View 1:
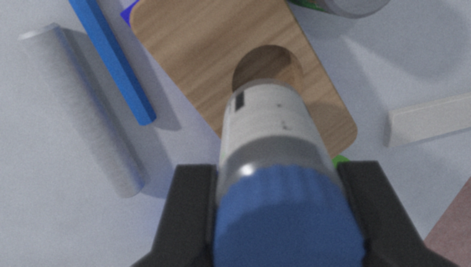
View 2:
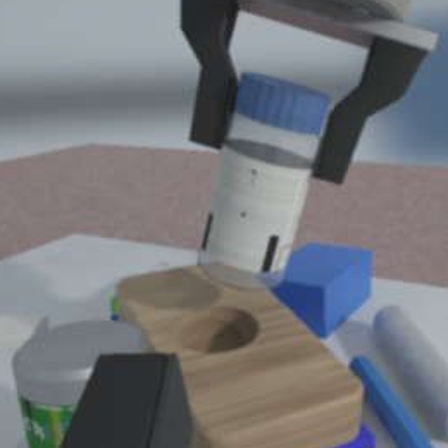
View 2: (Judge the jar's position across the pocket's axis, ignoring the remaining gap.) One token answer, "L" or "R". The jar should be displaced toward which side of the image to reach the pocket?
L
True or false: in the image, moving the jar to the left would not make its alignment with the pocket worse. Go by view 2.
True
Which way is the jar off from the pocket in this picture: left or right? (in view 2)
right
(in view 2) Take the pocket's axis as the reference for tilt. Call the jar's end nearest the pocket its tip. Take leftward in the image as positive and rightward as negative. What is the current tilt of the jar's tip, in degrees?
13°
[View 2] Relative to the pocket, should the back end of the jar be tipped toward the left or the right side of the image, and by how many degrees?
Toward the left side, 13 degrees
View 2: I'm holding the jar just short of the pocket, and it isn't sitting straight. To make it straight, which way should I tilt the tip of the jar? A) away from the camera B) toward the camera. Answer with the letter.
A
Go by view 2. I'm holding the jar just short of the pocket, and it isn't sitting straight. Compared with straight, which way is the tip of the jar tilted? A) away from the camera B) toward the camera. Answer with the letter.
B
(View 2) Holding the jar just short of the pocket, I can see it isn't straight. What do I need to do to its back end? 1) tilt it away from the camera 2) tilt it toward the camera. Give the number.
2
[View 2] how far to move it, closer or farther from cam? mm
closer, 6.5 mm
